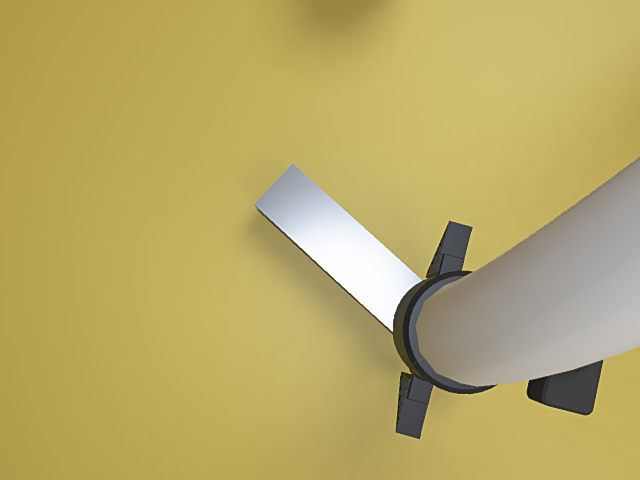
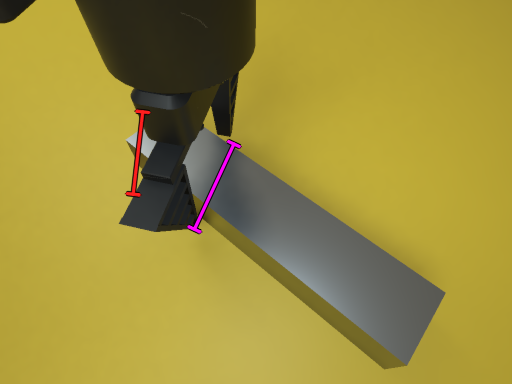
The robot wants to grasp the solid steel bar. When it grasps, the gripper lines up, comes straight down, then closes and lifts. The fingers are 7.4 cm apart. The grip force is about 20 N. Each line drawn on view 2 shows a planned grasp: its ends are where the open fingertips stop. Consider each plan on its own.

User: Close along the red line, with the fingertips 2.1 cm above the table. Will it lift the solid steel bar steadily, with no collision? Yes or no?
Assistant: No

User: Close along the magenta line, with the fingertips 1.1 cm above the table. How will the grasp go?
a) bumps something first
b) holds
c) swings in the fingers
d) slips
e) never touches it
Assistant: c
